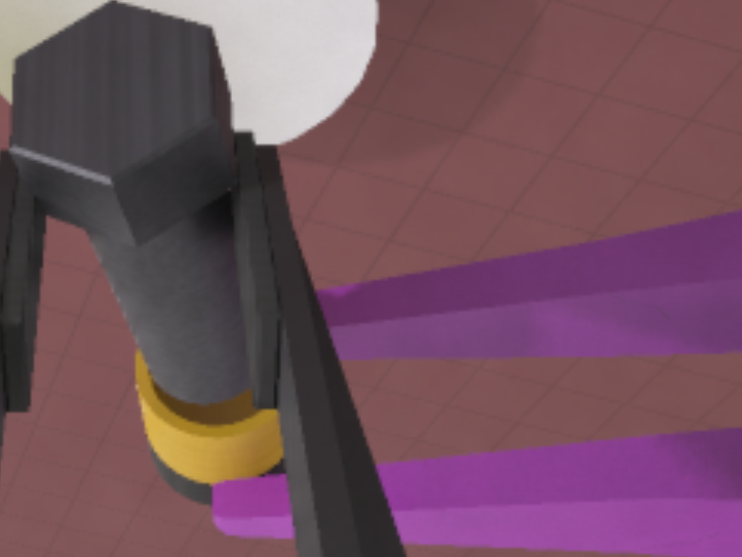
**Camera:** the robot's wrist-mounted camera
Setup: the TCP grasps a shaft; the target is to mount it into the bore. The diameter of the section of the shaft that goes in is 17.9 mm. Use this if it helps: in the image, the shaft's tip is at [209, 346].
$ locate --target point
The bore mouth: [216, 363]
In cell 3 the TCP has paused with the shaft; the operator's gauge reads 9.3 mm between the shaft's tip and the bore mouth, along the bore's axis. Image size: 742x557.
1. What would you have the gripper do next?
Tilt the shaft's tail end 8° right, pivoting on its leading end. Shift the shaft 1 mm right and 2 mm away from the camera. Then push it straight in.

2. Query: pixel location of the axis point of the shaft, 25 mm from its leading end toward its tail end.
[172, 248]

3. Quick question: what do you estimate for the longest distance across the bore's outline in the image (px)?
138

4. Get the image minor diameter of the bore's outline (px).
121

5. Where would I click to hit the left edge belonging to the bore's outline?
[147, 370]

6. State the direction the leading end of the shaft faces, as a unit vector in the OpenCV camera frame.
[0.23, 0.56, 0.80]

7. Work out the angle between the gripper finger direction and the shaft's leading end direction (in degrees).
67

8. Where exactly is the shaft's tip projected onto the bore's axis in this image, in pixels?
[213, 330]

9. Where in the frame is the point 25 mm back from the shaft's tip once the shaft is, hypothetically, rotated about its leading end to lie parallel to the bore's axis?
[198, 246]

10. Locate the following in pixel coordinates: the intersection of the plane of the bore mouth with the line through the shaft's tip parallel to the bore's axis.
[212, 378]
